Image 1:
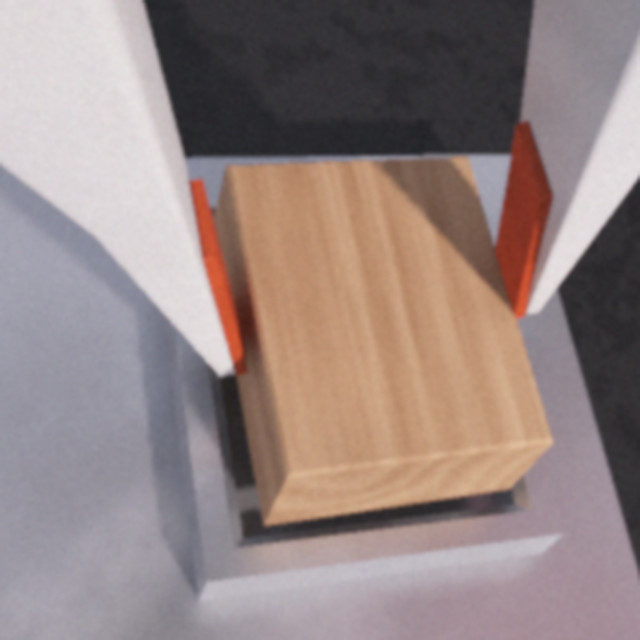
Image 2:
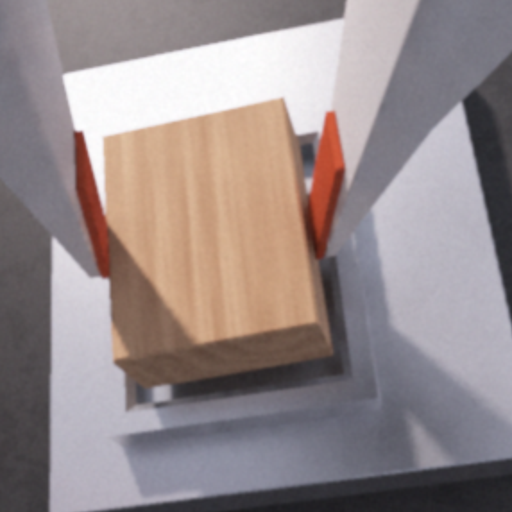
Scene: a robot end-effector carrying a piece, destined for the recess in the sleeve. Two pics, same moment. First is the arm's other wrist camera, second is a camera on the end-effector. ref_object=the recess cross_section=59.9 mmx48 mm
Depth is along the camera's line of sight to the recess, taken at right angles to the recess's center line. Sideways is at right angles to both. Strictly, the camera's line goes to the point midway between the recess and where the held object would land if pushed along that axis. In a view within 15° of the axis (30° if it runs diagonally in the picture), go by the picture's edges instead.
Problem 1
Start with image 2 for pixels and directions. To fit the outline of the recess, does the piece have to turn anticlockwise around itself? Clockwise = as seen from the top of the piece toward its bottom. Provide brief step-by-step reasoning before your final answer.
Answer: Across its bottom, its midline runs from (141, 278) to (313, 244)
Matched to the recess, that would run from (141, 275) to (313, 247)
So it's rolled about 2° anticlockwise
Answer: No
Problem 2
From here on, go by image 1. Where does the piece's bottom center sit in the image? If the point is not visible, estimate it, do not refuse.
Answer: (356, 360)
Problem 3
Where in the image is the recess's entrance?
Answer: (355, 356)
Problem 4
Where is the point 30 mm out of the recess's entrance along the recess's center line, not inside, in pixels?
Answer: (397, 272)
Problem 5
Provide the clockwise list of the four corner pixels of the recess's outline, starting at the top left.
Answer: (198, 217), (446, 210), (519, 500), (244, 534)
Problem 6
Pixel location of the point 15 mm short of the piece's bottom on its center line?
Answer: (376, 320)
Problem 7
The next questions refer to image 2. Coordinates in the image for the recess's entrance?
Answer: (226, 265)
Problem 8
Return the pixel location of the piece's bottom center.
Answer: (226, 261)
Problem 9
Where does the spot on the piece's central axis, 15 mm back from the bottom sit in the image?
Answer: (210, 236)
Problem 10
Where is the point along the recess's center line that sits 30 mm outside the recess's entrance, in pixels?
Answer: (192, 211)
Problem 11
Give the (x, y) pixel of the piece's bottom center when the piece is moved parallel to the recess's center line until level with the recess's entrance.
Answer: (226, 261)
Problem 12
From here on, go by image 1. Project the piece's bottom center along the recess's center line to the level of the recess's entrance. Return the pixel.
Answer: (356, 360)
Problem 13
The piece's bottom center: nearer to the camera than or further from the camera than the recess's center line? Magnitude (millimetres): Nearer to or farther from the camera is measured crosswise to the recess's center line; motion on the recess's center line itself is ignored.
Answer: 0.7 mm nearer
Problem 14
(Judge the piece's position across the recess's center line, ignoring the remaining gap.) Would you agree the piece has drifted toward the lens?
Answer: Yes
